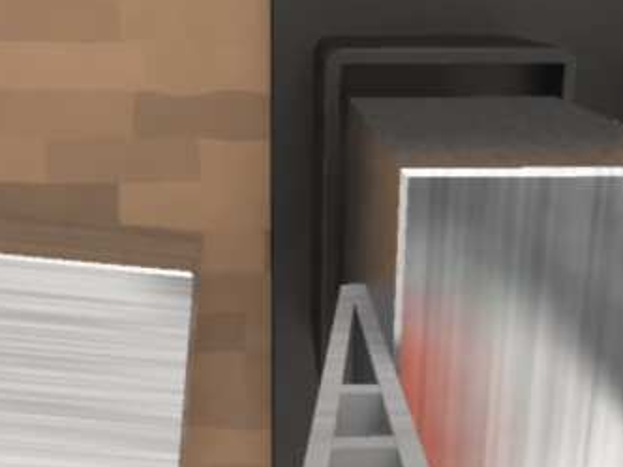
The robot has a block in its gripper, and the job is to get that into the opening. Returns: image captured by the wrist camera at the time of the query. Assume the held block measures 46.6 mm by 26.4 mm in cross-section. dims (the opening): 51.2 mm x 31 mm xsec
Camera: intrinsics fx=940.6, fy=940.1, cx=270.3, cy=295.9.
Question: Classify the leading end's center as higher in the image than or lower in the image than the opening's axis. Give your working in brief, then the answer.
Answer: Leading end at (441, 270), opening at (442, 243)
Gap along the axis ≈ 10.2 mm
Pushed straight in, it lands at (428, 249)
Its miss has a component of 6.8 px toward the bottom of the picture
Scale that way ≈ 6.61 px/mm
Offset = 6.8 / 6.61 = 1.0 mm
Answer: lower
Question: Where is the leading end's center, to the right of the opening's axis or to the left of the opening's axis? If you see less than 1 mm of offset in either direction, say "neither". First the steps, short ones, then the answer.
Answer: Leading end at (441, 270), opening at (442, 243)
Gap along the axis ≈ 10.2 mm
Pushed straight in, it lands at (428, 249)
Its miss has a component of 13.6 px to the left
Scale that way ≈ 6.83 px/mm
Offset = 13.6 / 6.83 = 2.0 mm
Answer: left
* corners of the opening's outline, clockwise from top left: (340, 63), (565, 62), (533, 402), (333, 403)
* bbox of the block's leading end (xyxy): [344, 100, 549, 422]
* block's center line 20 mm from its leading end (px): (472, 321)
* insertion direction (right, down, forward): [-0.01, -0.32, 0.95]
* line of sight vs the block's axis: 20°
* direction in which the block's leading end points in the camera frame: [-0.01, -0.32, 0.95]
